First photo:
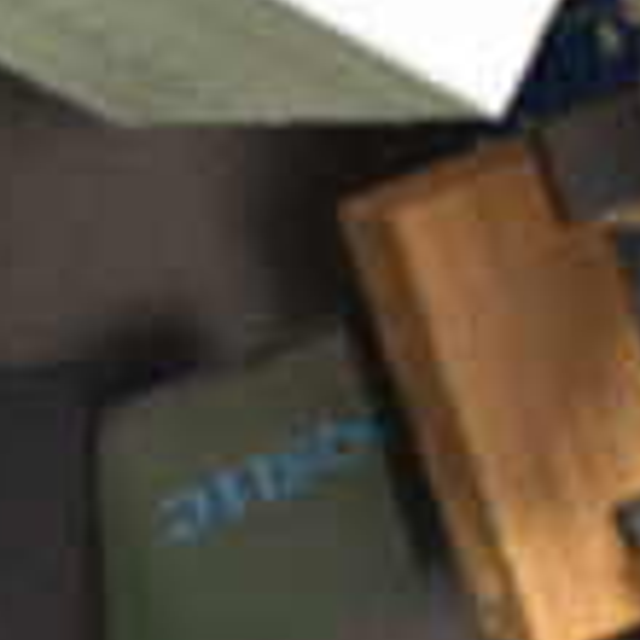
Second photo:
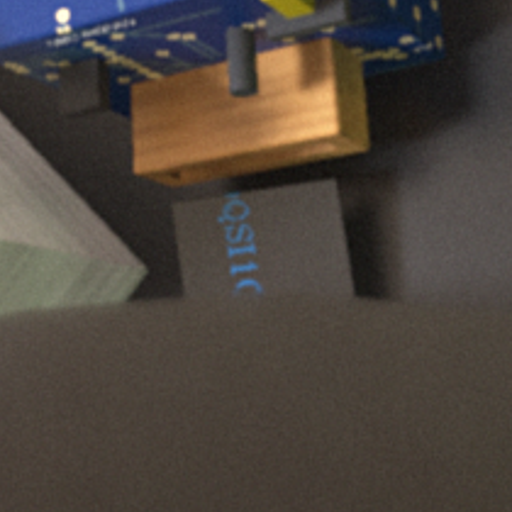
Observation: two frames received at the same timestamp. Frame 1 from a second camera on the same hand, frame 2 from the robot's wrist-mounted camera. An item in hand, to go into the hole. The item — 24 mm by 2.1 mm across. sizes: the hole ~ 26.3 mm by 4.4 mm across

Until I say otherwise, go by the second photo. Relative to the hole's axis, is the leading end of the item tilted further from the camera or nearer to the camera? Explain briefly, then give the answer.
If it were straight, the item would be seen about 77° from end-on
It's seen about 81° from end-on
Its rear end leans 81 - 77 = 4° further from the camera, so its leading end points nearer to the camera
Answer: nearer

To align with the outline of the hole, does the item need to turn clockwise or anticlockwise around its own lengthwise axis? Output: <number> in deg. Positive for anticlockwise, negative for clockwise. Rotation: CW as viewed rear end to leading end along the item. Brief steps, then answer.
Across its leading end, its midline runs from [172, 203] to [334, 179]
Matched to the hole, that would run from [183, 207] to [328, 174]
So it's rolled about 26° clockwise
Answer: +26

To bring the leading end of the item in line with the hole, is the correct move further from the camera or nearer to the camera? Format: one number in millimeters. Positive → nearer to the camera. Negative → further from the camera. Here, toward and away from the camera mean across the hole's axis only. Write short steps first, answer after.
The second photo: leading end at [253, 191], hole at [250, 162]
The first photo: leading end at [380, 452], hole at [439, 434]
Let g be the gap along the axis, d the offset away from the second photo's camera, and s the offset to the right in the second photo
s ≈ 0.2 mm
In the second photo it looks 4.3 mm out along the axis: 0.97 g + 0.26 d = 4.3
In the first photo it looks -0.5 mm across the axis (down is positive): -0.64 d + 0.76 s = -0.5
Solving: g = 4.2 mm, d = 1.0 mm
Answer: +1.0

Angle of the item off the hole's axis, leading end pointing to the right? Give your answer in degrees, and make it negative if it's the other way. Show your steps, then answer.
Leading end at [253, 191]
10 mm back along its center line: [263, 258]
If it were straight, that would be at [257, 258]
The difference has a component of 5.7 px to the right
At about 6.92 px/mm, that's 5.7 / 6.92 = 0.8 mm
Its rear end leans asin(0.8 / 10) = 5° that way, so its leading end points to the left
Answer: -5
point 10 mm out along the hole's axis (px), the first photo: [310, 489]
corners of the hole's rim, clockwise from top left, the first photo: [368, 255], [389, 258], [510, 612], [487, 601]
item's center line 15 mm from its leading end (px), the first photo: [183, 539]
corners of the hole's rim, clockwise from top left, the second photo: [165, 174], [326, 142], [338, 149], [180, 180]
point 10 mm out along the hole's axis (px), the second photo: [254, 229]
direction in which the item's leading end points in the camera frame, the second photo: [-0.15, -0.98, 0.15]
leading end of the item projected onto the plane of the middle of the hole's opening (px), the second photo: [251, 163]
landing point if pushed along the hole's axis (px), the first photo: [433, 430]
